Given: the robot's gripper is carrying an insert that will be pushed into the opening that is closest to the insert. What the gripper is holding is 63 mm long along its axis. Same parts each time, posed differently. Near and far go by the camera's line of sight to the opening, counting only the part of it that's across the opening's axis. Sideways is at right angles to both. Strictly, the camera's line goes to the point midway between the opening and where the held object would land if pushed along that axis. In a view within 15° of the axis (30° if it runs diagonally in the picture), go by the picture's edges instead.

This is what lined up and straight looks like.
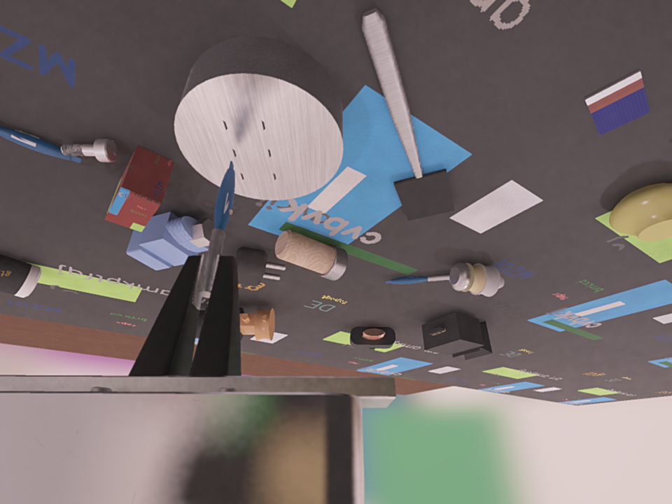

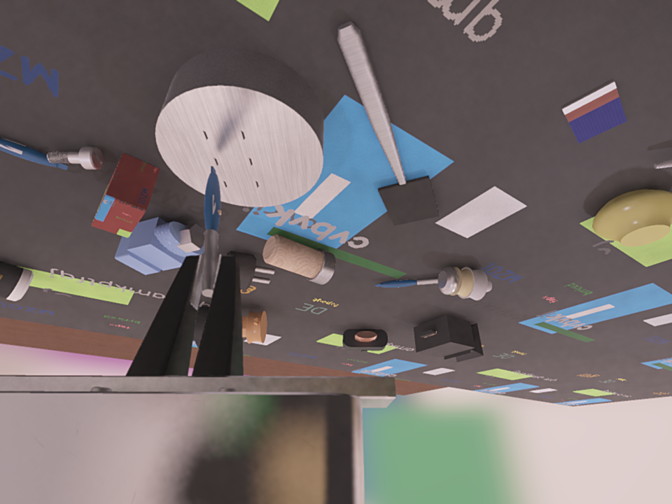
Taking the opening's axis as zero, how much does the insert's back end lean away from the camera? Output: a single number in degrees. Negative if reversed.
-7

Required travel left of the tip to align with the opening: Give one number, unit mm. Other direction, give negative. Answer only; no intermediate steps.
-0.4

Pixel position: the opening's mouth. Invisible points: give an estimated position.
[216, 161]

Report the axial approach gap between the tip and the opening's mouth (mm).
5.2

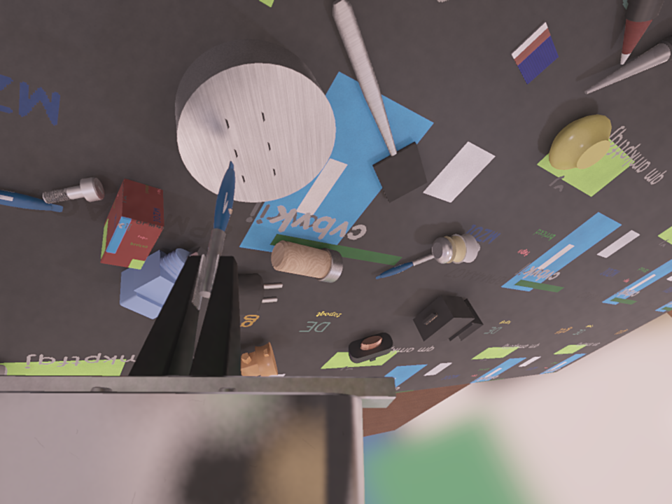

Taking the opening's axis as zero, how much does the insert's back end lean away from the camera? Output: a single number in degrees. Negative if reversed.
9

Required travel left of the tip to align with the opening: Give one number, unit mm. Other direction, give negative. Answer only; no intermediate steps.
-2.5

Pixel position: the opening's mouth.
[236, 153]

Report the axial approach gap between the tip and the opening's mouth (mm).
10.8
